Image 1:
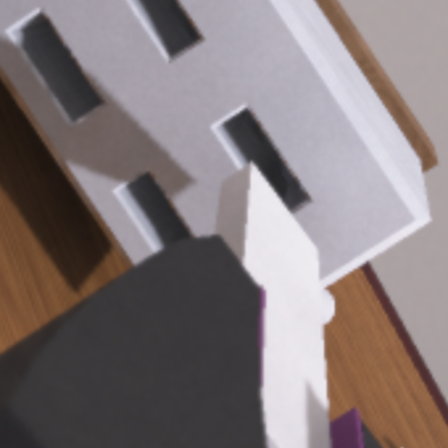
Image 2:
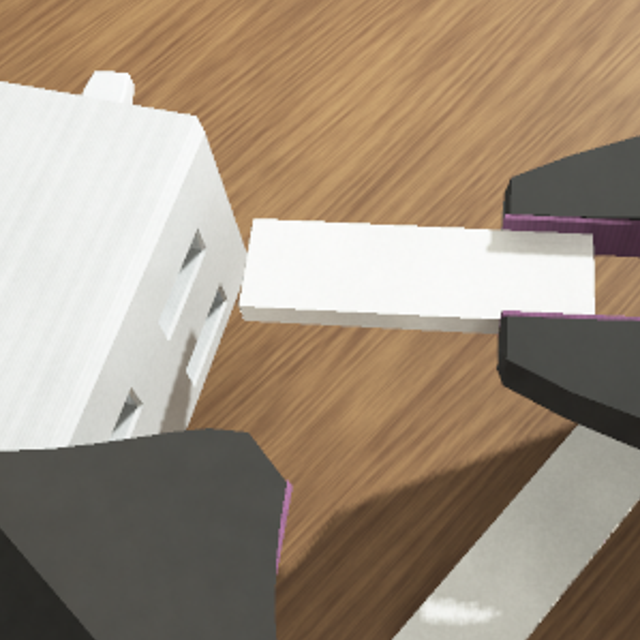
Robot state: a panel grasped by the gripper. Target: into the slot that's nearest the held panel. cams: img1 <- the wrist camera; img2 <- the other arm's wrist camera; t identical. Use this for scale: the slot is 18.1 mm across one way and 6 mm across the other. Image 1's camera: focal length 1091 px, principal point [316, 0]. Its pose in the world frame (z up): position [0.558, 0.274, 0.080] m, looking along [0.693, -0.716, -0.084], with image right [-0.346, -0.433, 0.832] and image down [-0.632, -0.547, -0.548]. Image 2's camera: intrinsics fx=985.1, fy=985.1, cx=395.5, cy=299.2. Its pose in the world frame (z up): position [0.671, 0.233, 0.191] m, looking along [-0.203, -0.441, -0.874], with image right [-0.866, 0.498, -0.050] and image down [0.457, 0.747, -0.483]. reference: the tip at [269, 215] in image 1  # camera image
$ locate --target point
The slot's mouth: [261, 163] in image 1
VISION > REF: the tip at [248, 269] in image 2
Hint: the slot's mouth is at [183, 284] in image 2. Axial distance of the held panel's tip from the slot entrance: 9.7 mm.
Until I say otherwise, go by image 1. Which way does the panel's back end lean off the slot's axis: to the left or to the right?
Right
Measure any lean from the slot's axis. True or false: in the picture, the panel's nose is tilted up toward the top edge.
True
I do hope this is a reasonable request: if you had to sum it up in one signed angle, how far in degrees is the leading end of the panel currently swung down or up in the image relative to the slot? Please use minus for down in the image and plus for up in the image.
+9°
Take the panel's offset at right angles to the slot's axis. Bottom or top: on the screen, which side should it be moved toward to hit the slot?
top
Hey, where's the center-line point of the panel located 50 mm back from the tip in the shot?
[264, 405]
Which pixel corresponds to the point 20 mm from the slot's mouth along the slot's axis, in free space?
[247, 194]
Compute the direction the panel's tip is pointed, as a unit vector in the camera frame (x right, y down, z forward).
[-0.03, -0.22, 0.97]
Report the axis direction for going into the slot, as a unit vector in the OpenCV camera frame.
[0.06, -0.07, 1.00]
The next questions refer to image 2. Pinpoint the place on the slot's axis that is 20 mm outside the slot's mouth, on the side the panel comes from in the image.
[291, 306]
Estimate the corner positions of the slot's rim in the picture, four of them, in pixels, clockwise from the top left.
[197, 232], [204, 250], [169, 336], [160, 320]
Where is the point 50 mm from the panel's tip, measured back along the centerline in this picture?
[531, 283]
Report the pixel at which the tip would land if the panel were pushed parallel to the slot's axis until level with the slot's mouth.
[197, 258]
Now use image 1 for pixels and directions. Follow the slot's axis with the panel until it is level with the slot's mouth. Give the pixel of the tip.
[275, 199]
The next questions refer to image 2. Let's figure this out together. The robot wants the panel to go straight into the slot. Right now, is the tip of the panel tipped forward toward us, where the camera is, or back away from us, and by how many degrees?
Forward toward us, 5 degrees.
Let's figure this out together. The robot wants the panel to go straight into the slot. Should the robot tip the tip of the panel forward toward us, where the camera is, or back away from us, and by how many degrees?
Back away from us, 5 degrees.
